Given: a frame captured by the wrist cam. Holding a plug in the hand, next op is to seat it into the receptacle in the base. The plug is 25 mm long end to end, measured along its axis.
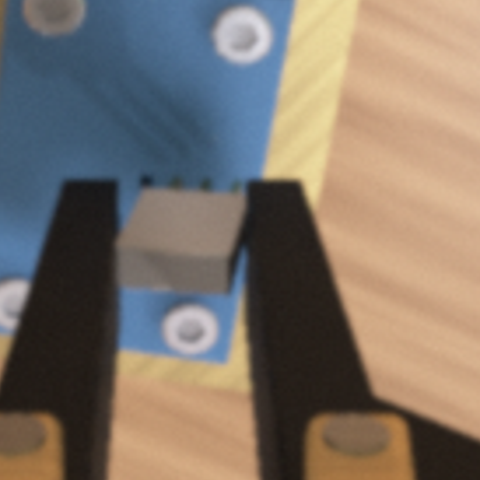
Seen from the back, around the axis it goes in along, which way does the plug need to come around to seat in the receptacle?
Clockwise
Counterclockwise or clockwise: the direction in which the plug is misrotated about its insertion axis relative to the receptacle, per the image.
counterclockwise
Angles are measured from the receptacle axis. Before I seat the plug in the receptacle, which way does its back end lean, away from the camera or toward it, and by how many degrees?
Toward the camera, by 1.5 degrees.
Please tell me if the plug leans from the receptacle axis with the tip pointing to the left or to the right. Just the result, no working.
right
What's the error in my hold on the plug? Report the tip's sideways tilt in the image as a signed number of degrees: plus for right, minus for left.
9.2°
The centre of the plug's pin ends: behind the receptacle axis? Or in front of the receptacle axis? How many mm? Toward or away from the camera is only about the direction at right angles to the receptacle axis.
in front, 1.2 mm
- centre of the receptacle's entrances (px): [175, 186]
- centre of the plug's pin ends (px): [207, 182]
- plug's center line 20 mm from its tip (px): [179, 252]
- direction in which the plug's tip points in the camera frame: [0.16, -0.32, 0.94]
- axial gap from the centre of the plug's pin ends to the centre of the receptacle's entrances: 2.0 mm
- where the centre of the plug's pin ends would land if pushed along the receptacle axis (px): [207, 176]
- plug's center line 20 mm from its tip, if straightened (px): [211, 257]
